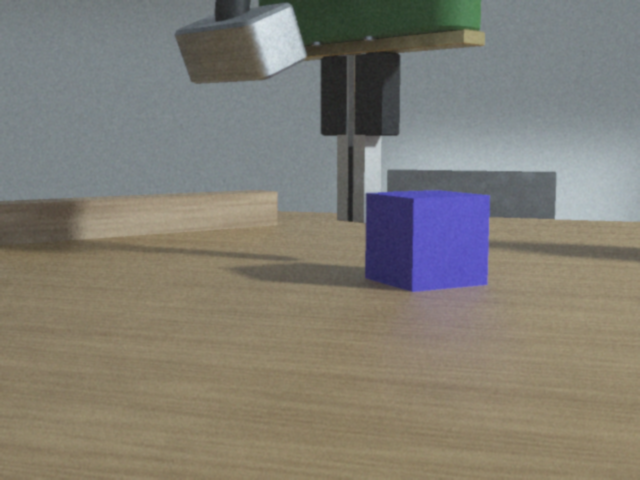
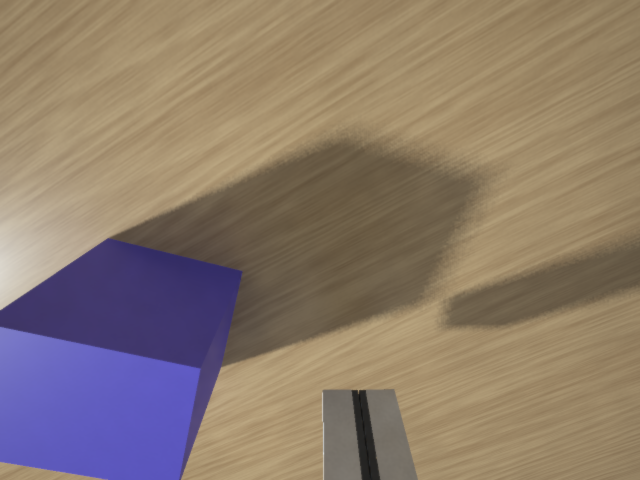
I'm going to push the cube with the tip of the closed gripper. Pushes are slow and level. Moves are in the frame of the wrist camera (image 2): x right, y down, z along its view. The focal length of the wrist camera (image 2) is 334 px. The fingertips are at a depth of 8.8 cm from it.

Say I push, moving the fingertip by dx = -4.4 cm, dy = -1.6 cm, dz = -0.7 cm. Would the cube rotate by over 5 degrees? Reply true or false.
true

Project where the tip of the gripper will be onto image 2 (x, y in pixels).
[180, 352]
